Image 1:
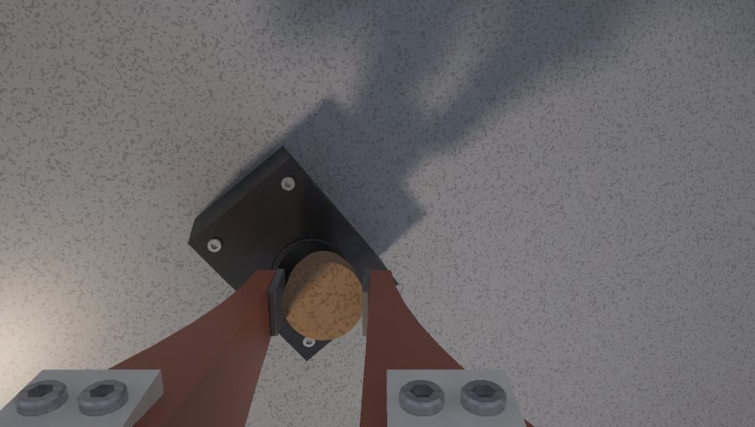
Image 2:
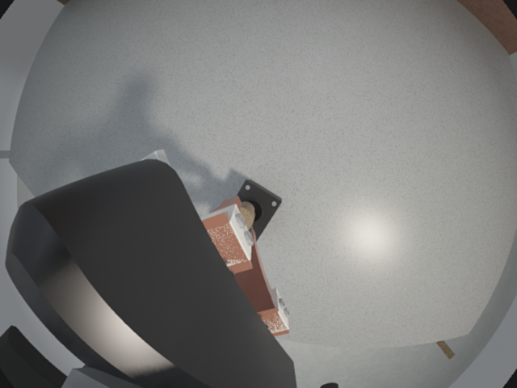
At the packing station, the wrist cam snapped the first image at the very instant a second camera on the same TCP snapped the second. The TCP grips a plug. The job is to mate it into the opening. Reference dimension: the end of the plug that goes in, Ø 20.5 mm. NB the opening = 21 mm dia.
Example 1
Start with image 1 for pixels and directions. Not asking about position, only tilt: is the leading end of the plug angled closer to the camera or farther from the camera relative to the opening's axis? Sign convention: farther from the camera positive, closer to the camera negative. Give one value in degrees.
7

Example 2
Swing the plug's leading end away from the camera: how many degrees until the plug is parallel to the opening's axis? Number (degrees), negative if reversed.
-7

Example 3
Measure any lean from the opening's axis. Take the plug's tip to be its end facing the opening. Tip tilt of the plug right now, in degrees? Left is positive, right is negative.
-6°

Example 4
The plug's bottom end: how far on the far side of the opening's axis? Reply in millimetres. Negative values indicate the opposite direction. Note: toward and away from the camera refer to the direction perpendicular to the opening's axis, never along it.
-1

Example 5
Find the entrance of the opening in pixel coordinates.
[310, 276]

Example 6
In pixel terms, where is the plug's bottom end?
[323, 276]

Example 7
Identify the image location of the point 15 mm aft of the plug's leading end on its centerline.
[323, 290]

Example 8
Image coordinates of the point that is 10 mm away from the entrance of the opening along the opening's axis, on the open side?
[313, 287]

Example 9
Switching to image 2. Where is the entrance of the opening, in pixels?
[250, 211]

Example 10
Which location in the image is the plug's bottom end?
[245, 210]

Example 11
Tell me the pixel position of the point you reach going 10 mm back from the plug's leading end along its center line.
[243, 213]

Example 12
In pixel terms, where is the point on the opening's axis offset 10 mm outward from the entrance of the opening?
[249, 213]

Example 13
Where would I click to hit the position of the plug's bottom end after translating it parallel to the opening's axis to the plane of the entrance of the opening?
[247, 208]

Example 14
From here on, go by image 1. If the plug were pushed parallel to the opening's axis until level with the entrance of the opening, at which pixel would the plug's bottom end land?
[319, 268]

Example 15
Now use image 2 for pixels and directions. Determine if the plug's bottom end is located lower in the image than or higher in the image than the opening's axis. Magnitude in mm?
2 mm higher

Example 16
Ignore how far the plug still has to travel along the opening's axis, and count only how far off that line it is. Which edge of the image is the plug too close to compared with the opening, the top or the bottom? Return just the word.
top
